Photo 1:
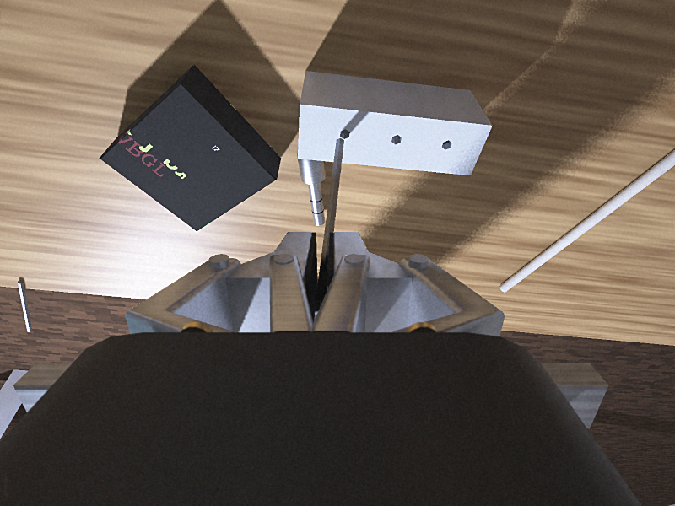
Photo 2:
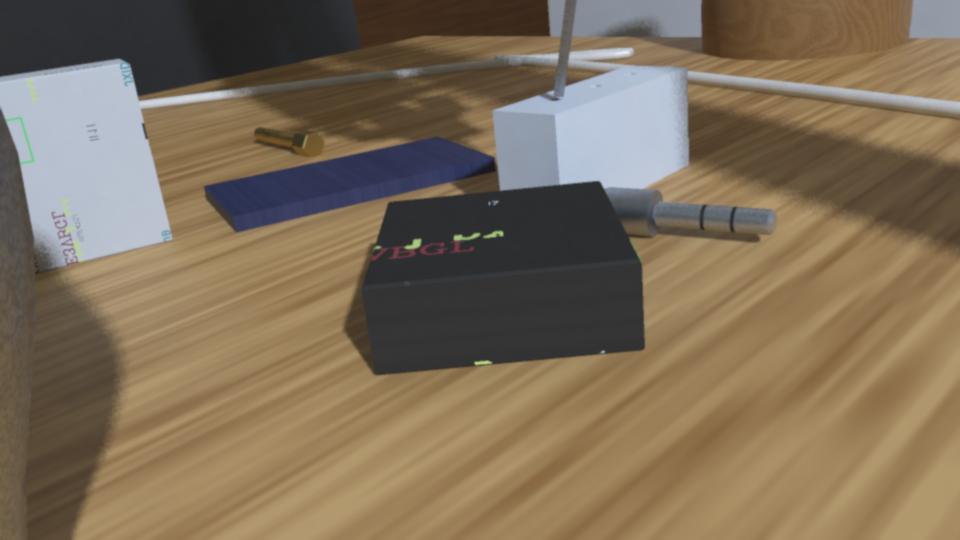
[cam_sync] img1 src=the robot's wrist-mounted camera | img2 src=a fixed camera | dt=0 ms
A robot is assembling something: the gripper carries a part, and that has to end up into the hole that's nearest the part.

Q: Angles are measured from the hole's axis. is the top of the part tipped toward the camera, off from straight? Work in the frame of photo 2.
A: yes
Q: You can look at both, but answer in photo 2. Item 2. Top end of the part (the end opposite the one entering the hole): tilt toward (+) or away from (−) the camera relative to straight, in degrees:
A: 13°
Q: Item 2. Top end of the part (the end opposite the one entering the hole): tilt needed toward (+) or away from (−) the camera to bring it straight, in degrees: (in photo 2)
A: -13°
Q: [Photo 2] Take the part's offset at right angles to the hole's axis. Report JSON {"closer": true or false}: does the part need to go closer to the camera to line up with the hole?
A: {"closer": false}
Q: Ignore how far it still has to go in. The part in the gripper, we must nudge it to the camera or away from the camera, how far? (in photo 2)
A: Away from the camera, 2.4 mm.
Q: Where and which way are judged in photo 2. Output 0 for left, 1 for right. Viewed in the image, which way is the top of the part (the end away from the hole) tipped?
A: 1
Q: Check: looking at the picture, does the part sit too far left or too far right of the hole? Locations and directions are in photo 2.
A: Too far right
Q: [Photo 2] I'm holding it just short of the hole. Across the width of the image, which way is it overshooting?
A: To the right.
